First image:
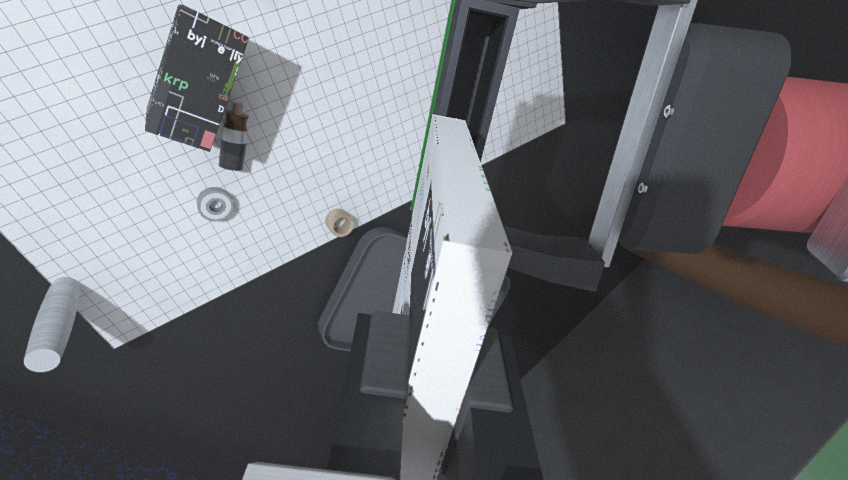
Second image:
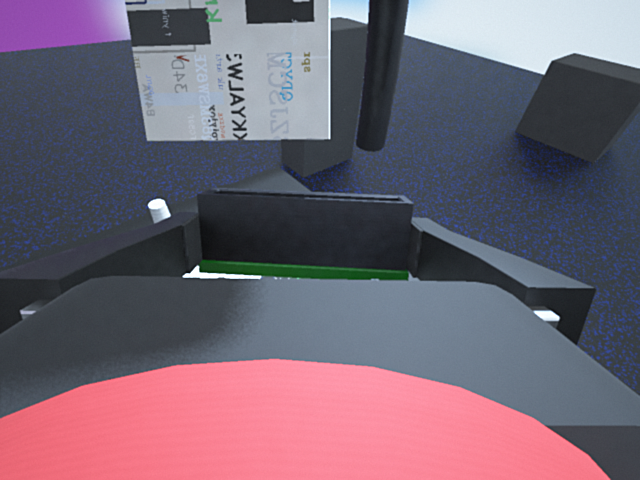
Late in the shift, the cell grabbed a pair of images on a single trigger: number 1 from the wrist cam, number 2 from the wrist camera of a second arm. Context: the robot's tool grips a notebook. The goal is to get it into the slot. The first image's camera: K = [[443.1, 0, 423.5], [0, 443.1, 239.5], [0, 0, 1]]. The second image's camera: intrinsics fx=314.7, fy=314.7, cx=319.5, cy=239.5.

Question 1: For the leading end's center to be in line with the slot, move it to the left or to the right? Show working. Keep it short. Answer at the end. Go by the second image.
Leading end at (240, 140), slot at (305, 194)
Gap along the axis ≈ 24.0 mm
Pushed straight in, it lands at (242, 189)
Its miss has a component of 63.5 px to the left
Scale that way ≈ 2.05 px/mm
Offset = 63.5 / 2.05 = 31.0 mm
So: Right
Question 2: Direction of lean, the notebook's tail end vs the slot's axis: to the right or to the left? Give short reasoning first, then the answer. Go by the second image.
Leading end at (240, 140)
50 mm back along its center line: (231, 21)
If it were straight, that would be at (235, 20)
The difference has a component of 5.0 px to the left
At about 2.35 px/mm, that's 5.0 / 2.35 = 2.1 mm
Its tail end leans asin(2.1 / 50) = 2° that way, so its leading end points to the right
So: Left
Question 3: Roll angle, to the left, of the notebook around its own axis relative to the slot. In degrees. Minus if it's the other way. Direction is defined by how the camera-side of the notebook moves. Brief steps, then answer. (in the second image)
Across its leading end, its midline runs from (154, 141) to (329, 138)
Matched to the slot, that would run from (154, 141) to (329, 138)
So it's rolled about 0°
So: 0
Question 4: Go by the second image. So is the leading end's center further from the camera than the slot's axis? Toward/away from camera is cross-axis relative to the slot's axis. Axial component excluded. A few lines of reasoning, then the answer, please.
The second image: leading end at (240, 140), slot at (305, 194)
The first image: leading end at (424, 228), slot at (461, 134)
Let g be the gap along the axis, d the offset away from the second image's camera, and s the offset to the right in the second image
s ≈ -31.0 mm
In the second image it looks 25.6 mm out along the axis: 0.99 g + 0.16 d + 0.02 s = 25.6
In the first image it looks -26.4 mm across the axis (right is positive): -0.92 d + 0.4 s = -26.4
Solving: g = 24.0 mm, d = 15.2 mm
So: Yes
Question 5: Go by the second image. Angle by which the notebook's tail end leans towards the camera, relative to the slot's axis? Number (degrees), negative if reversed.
-1
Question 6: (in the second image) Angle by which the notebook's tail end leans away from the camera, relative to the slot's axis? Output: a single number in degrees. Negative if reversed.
1
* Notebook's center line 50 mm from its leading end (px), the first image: (425, 306)
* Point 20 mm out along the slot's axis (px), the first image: (465, 146)
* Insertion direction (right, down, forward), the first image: [-0.01, -0.44, 0.90]
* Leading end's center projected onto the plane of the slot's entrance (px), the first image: (423, 205)
